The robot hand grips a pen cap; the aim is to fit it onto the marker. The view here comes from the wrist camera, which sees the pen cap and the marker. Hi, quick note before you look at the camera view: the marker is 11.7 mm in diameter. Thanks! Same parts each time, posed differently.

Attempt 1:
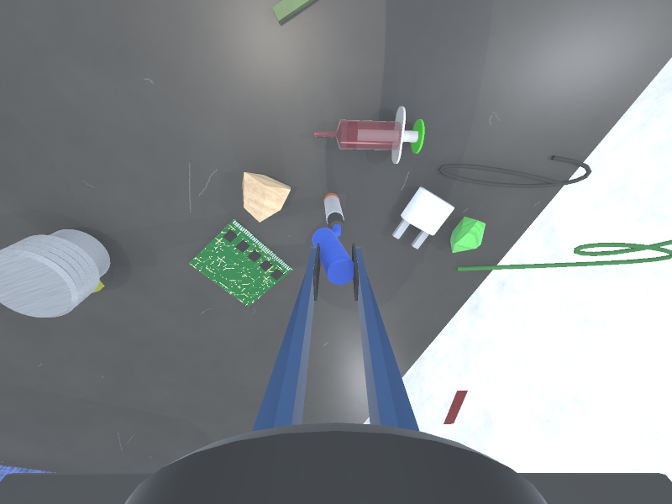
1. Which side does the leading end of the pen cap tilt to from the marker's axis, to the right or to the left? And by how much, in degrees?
Left, 10 degrees
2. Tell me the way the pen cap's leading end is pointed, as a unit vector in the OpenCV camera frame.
[-0.25, -0.43, 0.87]
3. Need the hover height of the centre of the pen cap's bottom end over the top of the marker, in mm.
1.5 mm

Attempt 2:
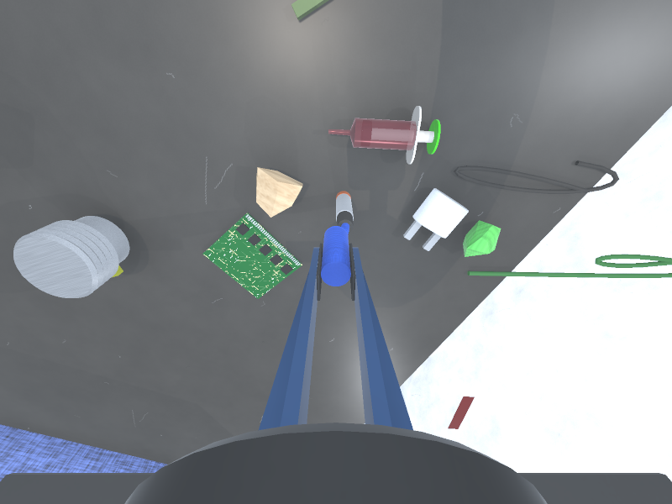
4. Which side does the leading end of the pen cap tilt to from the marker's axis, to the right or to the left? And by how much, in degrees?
0 degrees
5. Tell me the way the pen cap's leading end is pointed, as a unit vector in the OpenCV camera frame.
[0.00, -0.49, 0.87]
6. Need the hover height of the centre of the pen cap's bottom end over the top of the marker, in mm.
2.2 mm

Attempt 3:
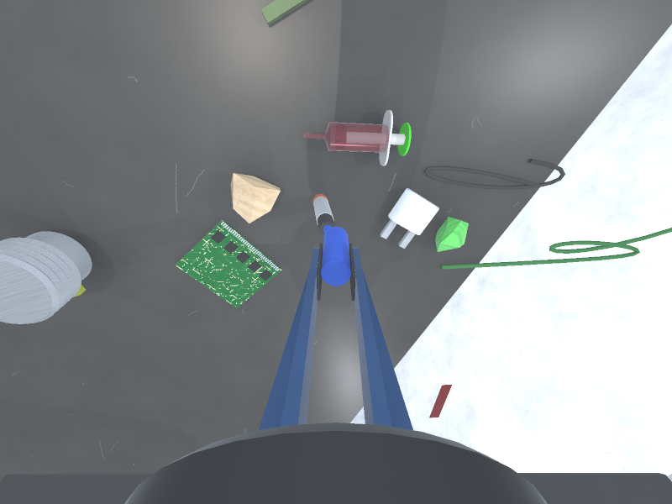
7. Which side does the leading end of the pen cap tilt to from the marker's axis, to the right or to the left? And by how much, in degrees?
Right, 7 degrees
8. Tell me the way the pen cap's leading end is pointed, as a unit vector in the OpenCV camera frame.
[0.00, -0.47, 0.88]
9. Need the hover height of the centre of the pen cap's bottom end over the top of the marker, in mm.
4.6 mm

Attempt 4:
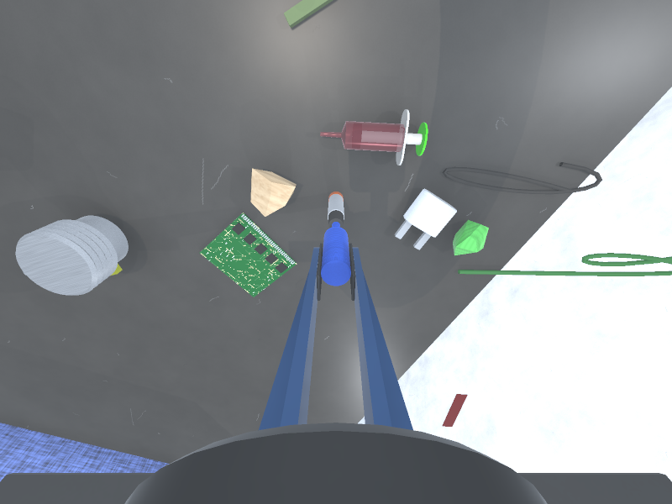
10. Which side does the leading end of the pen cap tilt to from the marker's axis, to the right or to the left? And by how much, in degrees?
0 degrees
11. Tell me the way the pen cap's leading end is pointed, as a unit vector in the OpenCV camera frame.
[0.00, -0.47, 0.88]
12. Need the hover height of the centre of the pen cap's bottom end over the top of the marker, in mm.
9.6 mm

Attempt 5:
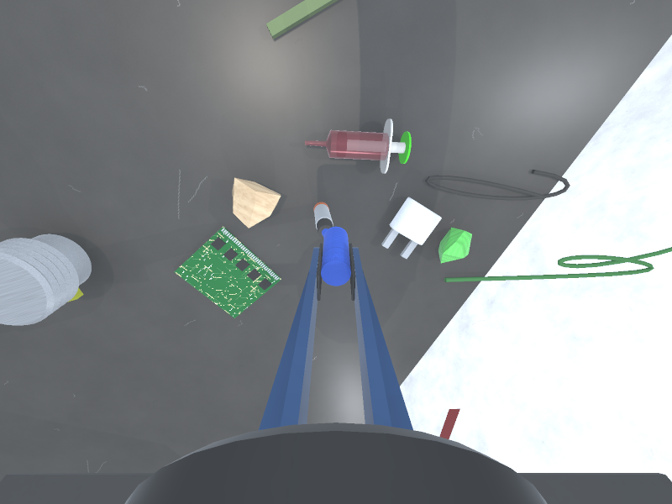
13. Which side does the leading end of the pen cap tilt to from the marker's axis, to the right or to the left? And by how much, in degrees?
Right, 7 degrees
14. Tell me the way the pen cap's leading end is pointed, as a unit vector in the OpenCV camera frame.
[0.00, -0.47, 0.88]
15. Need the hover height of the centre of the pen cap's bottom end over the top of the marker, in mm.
1.1 mm

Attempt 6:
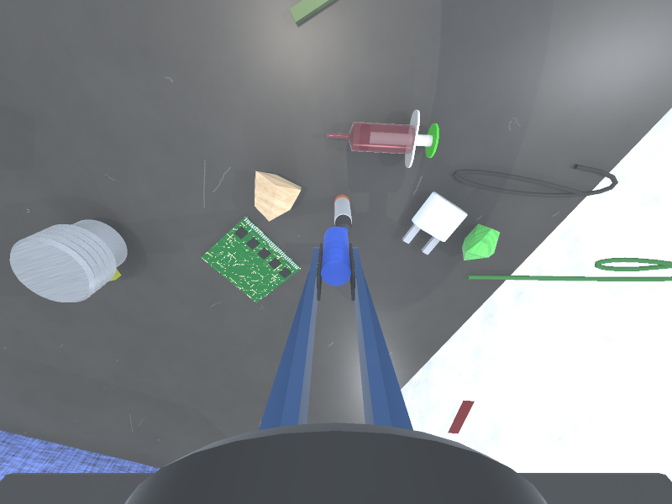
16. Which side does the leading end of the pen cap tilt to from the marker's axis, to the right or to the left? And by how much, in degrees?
0 degrees
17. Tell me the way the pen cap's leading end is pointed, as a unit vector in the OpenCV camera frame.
[0.00, -0.47, 0.88]
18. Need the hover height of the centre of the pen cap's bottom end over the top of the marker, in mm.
0.2 mm

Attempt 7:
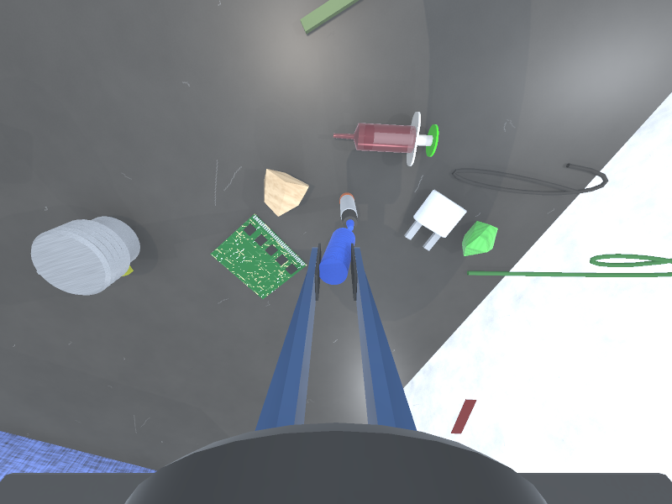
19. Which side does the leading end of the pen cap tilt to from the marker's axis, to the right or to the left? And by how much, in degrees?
Right, 9 degrees
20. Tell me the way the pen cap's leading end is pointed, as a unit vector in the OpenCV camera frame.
[0.15, -0.43, 0.89]
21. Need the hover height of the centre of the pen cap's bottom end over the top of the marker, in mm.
13.0 mm
